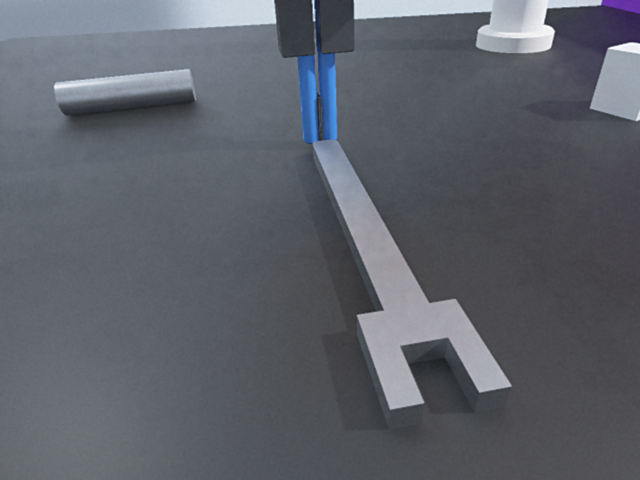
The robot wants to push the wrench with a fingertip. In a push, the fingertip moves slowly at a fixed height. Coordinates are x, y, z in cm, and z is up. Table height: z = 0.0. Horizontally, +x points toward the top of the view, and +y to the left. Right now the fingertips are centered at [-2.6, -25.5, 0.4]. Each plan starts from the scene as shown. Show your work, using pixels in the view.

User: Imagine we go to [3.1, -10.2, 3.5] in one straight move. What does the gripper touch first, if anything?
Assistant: Path of the gripper's tip: [320, 139] to [131, 85]
Height above the table: 0.4 cm to 3.5 cm
Nothing is in the way.
Answer: Nothing

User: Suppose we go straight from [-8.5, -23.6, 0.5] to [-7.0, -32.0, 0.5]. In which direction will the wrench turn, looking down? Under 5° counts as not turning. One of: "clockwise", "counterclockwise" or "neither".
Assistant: Center of mass: [367, 237]
Path: [289, 175] to [419, 159]
Looking along the push, its line passes 7.9 cm left of the center of mass.
Pushing on the left turns it clockwise.
Answer: clockwise

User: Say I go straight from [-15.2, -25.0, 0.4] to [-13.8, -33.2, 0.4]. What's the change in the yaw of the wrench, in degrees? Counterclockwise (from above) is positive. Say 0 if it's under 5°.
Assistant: Center of mass: [367, 237]
Path: [309, 235] to [466, 213]
Looking along the push, its line passes 1.0 cm left of the center of mass.
Pushing on the left turns it clockwise.
Answer: -38
